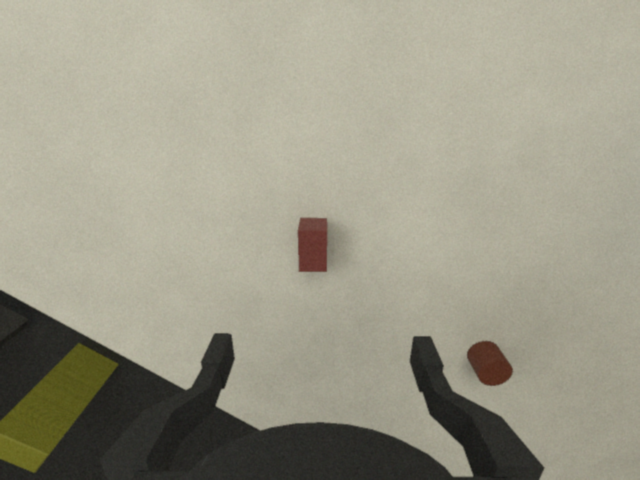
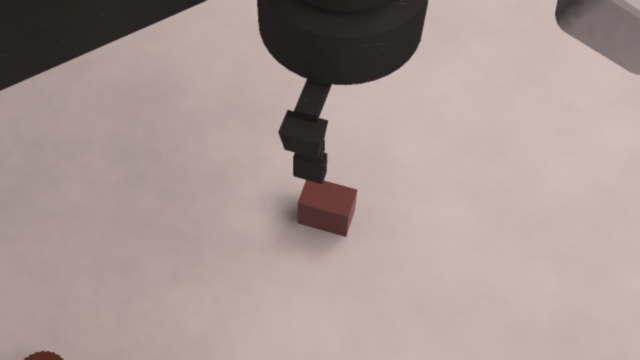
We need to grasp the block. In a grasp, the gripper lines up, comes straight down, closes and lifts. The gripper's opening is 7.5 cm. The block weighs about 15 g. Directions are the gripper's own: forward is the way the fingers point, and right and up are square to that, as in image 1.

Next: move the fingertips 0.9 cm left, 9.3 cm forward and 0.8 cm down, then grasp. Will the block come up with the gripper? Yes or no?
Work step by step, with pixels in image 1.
Open fingertips: (256, 261) and (364, 263)
Their height above the table: 3.1 cm
Way in: clear.
Between the pads: nothing. They close 0.5 cm short of it.
Answer: No
